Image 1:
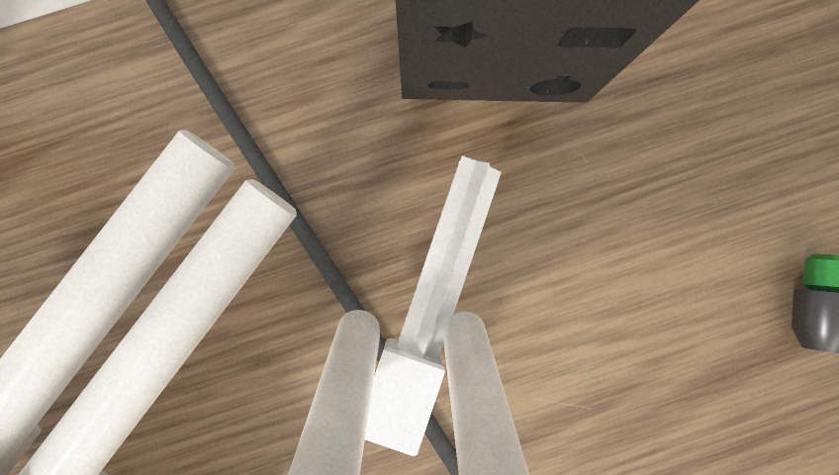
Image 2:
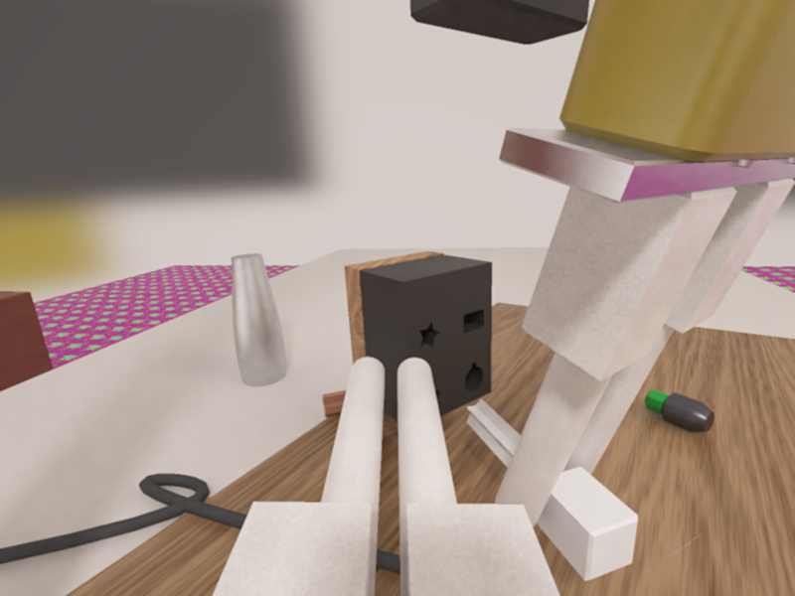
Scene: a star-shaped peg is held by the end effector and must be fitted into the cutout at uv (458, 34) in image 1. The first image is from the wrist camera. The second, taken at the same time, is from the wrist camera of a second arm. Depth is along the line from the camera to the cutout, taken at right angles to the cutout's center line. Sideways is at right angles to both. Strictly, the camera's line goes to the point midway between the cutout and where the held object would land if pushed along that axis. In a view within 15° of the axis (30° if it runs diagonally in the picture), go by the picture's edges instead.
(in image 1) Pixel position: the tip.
(479, 164)

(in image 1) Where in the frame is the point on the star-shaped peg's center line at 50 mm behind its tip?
(428, 313)

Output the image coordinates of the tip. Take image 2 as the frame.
(476, 411)

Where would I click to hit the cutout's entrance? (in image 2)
(428, 335)

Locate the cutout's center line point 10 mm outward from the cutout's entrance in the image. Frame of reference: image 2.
(441, 340)

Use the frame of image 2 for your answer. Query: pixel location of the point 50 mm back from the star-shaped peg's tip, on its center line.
(536, 472)

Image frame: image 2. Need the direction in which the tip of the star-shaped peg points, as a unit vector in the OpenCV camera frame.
[-0.31, -0.25, 0.92]

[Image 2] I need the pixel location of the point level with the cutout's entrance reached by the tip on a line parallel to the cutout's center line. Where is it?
(444, 394)

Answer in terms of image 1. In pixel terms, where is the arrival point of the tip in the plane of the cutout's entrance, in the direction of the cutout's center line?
(479, 88)

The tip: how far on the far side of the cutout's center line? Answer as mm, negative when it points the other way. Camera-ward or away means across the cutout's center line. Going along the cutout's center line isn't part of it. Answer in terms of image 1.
39

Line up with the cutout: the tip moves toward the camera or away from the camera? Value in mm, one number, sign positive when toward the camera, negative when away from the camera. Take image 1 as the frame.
39

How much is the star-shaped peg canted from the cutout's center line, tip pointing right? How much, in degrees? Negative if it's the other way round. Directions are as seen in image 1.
18

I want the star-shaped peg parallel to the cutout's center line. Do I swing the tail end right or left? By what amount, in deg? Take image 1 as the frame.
Right, 18 degrees

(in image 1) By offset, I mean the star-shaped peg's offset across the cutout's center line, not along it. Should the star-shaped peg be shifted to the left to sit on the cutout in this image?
Yes

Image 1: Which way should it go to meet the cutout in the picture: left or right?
Left
